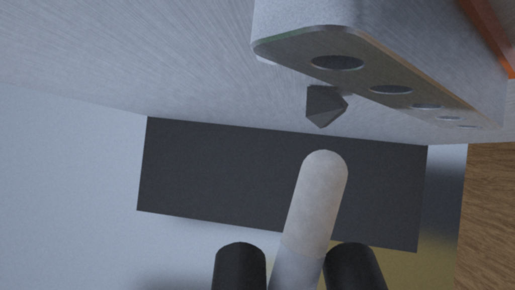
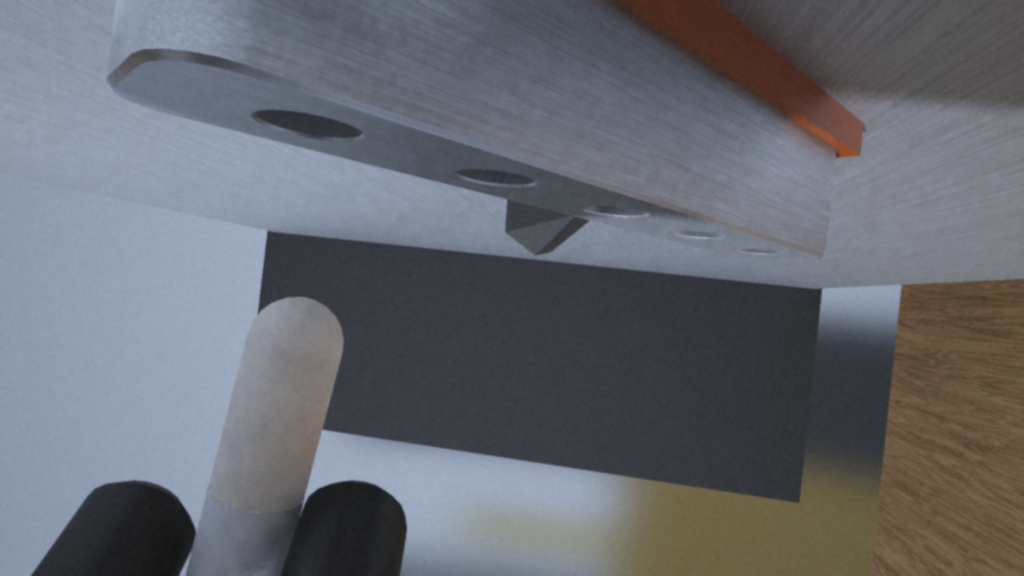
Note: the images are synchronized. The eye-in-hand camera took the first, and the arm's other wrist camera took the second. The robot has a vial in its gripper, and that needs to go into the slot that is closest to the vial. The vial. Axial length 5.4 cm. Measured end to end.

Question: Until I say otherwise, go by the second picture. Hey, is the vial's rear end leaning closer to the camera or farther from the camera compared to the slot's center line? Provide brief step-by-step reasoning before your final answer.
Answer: If it were straight, the vial would be seen about 93° from end-on
It's seen about 98° from end-on
Its rear end leans 98 - 93 = 5° farther from the camera, so its tip points closer to the camera
=> Farther
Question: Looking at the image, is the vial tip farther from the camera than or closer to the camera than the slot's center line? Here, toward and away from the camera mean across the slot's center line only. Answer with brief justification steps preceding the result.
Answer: The second picture: tip at (307, 299), slot at (309, 126)
The first picture: tip at (329, 150), slot at (336, 63)
Let g be the gap along the axis, d the offset away from the second picture's camera, and s the offset to the right in the second picture
s ≈ 2.2 mm
In the second picture it looks 21.9 mm out along the axis: 0.98 g + 0.21 d = 21.9
In the first picture it looks 0.7 mm across the axis (right is positive): -0.53 d + 0.85 s = 0.7
Solving: g = 21.9 mm, d = 2.2 mm
=> Farther
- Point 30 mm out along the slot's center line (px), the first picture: (323, 182)
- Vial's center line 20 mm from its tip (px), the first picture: (309, 223)
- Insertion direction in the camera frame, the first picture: [0.11, -0.99, 0.01]
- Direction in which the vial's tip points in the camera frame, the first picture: [0.26, -0.96, -0.04]
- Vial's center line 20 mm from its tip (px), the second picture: (269, 444)
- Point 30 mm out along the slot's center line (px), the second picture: (281, 361)
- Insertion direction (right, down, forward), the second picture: [0.11, -0.99, 0.01]
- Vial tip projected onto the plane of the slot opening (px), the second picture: (326, 133)
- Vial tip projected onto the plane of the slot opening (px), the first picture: (339, 67)
